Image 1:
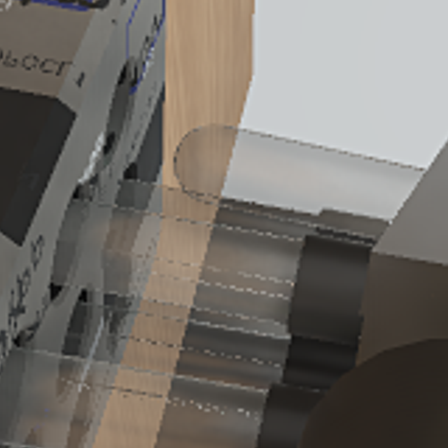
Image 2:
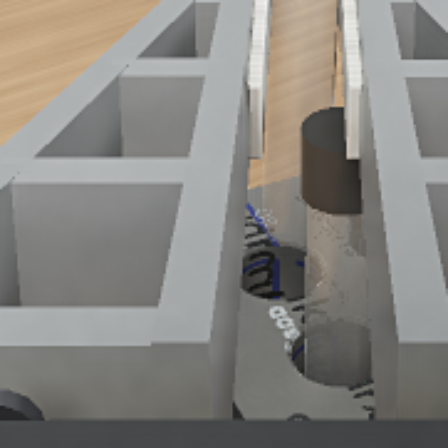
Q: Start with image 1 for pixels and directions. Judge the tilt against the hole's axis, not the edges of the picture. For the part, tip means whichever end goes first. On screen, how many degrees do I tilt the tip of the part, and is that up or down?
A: 2°, down
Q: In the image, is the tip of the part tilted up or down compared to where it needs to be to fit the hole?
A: up
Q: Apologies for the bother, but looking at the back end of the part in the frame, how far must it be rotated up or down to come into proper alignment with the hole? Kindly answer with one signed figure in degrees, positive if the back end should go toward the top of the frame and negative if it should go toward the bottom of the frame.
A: +2°
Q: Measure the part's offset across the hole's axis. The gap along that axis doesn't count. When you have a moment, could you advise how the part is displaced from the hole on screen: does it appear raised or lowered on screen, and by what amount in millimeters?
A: Lowered, 3.1 mm
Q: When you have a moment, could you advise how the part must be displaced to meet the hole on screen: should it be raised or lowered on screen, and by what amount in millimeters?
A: Raised, 3.1 mm
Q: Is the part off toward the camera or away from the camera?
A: toward the camera
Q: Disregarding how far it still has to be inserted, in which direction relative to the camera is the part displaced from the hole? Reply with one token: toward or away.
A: toward
